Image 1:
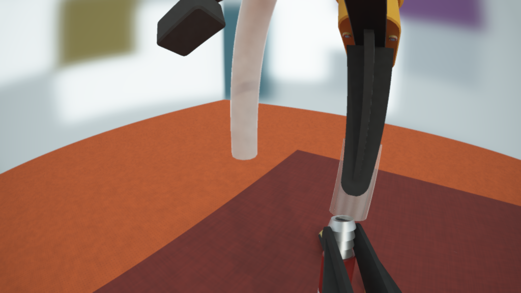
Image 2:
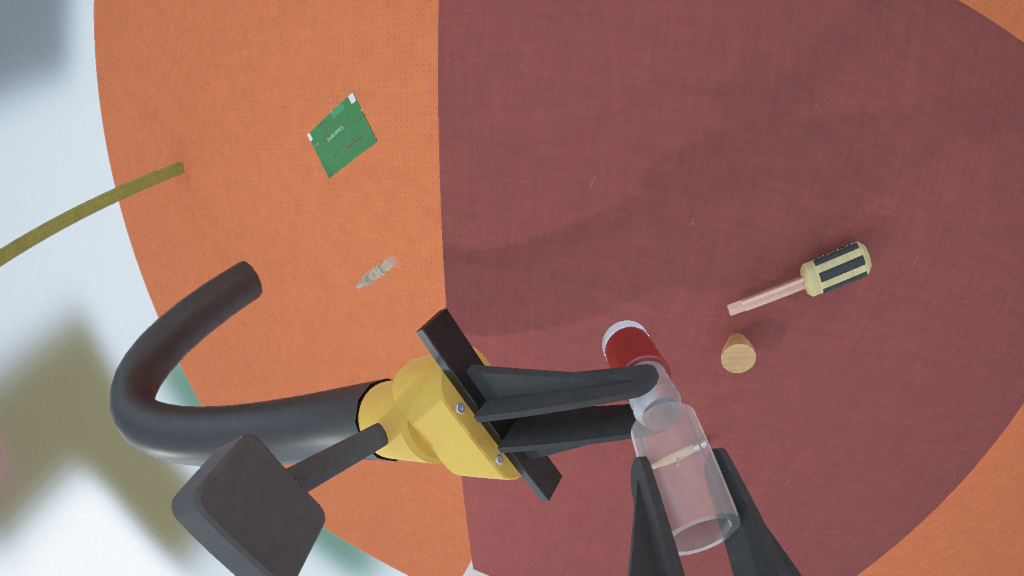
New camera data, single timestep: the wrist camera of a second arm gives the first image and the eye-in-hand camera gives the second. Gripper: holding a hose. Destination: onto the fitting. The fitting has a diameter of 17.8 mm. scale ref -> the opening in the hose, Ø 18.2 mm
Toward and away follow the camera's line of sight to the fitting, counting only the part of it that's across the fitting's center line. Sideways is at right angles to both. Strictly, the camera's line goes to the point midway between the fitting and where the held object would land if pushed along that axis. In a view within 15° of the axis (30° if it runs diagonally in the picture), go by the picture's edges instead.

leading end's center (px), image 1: (347, 214)
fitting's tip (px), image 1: (342, 218)
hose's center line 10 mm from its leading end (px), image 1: (351, 198)
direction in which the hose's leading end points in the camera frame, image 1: [-0.16, 0.99, 0.04]
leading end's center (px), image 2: (663, 426)
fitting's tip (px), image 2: (661, 414)
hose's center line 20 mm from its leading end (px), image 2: (679, 471)
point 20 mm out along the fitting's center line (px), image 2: (679, 450)
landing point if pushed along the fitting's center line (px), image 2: (661, 421)
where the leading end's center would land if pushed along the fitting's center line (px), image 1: (347, 218)
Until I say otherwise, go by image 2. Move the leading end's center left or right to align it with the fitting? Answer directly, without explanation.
right
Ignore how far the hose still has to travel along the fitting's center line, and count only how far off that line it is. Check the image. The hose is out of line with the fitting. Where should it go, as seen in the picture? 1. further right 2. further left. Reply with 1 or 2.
1
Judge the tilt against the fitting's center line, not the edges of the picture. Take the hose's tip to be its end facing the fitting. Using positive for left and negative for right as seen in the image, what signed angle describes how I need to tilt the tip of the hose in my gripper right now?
4°
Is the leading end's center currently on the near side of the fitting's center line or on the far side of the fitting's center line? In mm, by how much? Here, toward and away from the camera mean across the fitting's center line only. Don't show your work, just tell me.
3.0 mm to the far side
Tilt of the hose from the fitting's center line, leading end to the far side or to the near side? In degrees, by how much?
10° to the near side
